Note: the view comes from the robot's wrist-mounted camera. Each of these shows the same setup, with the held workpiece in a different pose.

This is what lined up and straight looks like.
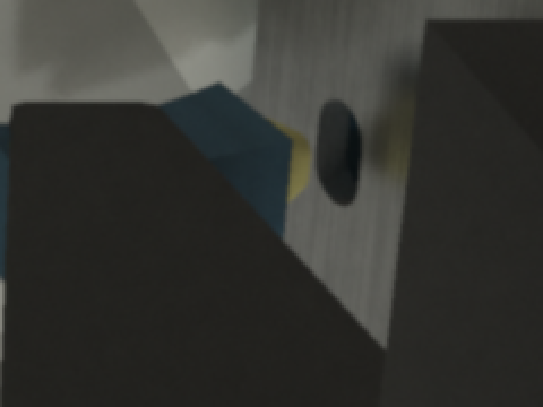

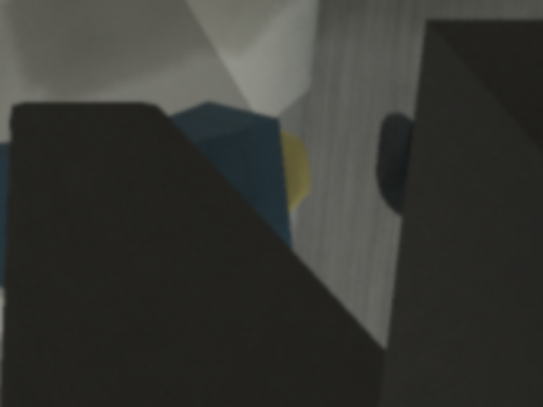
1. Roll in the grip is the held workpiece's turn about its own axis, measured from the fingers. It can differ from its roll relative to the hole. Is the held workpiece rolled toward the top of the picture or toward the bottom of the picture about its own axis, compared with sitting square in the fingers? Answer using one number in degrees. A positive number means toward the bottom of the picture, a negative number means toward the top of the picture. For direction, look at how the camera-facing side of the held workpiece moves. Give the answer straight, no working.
-18
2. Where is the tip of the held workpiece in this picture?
(299, 165)

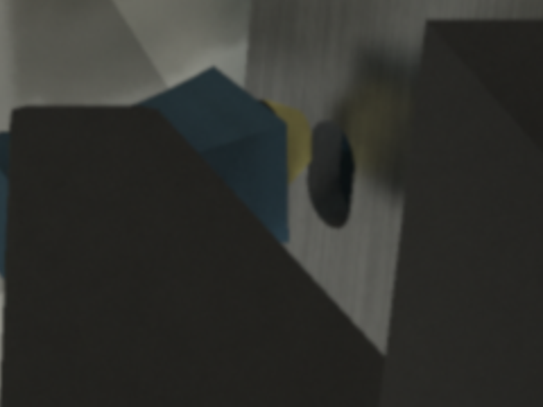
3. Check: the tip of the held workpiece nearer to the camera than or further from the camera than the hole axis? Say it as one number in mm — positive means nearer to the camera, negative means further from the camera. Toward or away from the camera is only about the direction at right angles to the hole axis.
-0.1
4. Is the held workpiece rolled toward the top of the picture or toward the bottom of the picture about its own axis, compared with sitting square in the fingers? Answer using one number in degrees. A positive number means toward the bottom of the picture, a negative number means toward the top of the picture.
0
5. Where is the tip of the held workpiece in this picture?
(300, 136)

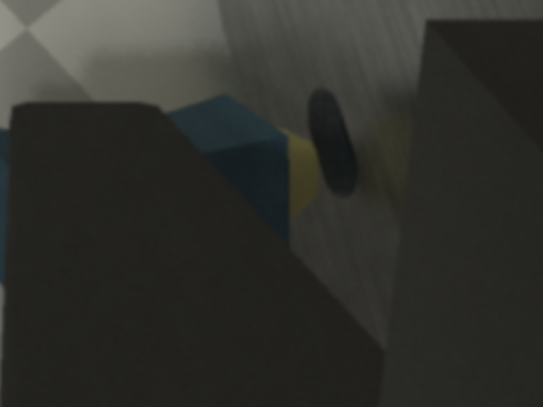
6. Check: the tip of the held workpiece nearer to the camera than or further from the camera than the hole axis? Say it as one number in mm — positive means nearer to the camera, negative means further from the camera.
0.2
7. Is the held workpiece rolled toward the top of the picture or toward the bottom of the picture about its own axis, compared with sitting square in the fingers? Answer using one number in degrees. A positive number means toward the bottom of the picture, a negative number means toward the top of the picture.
-9
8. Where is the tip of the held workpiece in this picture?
(309, 169)

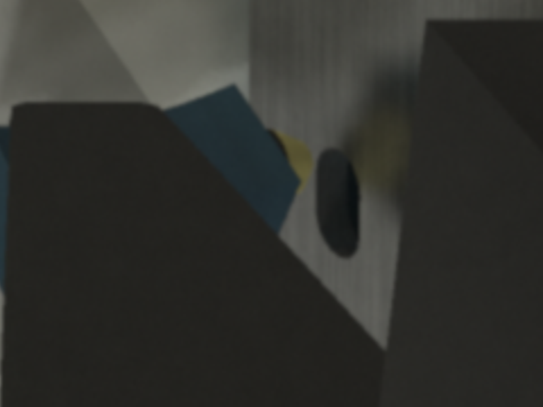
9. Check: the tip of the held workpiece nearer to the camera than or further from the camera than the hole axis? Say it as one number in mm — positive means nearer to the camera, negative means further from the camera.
-0.5
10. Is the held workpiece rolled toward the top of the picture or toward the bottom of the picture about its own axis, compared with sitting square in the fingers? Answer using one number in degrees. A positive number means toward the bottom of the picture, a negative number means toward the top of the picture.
20
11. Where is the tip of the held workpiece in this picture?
(299, 166)

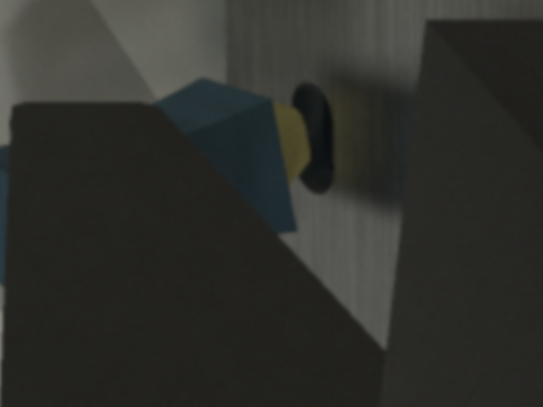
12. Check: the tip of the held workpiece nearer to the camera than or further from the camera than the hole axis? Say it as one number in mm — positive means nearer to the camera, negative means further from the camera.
-1.4
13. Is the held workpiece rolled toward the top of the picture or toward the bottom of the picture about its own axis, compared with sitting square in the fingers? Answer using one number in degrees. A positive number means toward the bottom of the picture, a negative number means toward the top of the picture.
-16
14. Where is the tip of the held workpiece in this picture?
(297, 135)

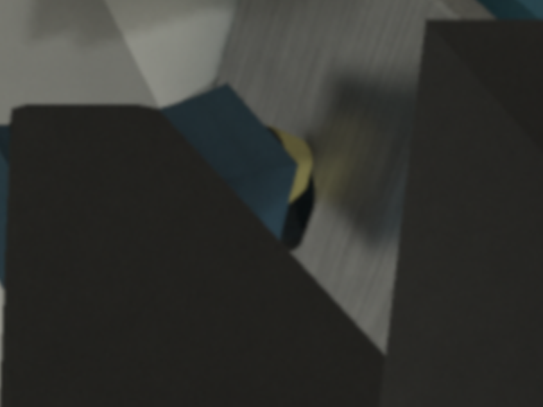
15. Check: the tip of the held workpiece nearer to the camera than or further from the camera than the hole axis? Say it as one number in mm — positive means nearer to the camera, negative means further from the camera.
3.3
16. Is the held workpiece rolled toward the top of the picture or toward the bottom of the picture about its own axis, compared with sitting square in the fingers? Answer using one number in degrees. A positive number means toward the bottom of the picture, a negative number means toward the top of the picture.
11
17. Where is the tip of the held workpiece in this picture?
(299, 165)

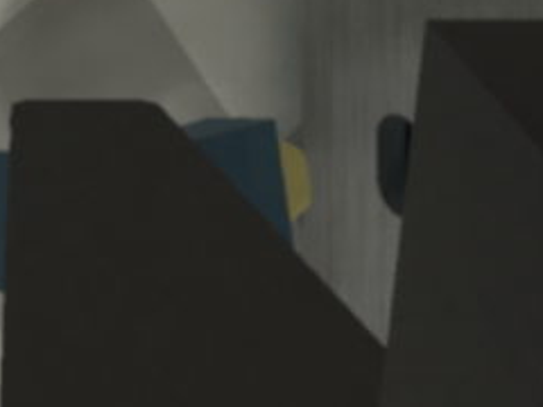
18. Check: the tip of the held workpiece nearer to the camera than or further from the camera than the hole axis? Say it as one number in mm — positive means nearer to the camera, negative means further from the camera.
0.9
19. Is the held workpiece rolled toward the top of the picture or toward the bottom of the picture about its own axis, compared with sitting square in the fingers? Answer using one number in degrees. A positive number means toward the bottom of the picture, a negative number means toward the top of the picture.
-26
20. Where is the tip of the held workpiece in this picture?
(299, 177)
